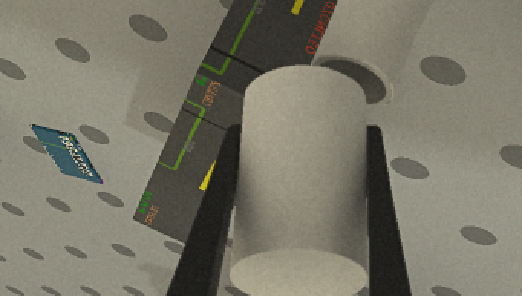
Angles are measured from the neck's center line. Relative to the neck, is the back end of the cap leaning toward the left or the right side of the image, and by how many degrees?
Toward the right side, 18 degrees

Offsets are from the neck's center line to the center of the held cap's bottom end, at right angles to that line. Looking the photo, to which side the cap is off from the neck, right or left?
Left

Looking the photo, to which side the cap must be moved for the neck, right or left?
Right

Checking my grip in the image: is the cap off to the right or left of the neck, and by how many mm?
Left, 5.4 mm

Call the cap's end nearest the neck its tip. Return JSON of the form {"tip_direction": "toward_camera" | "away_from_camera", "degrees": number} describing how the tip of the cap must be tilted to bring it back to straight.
{"tip_direction": "toward_camera", "degrees": 5}

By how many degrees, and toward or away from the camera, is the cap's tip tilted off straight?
5 degrees, away from the camera.
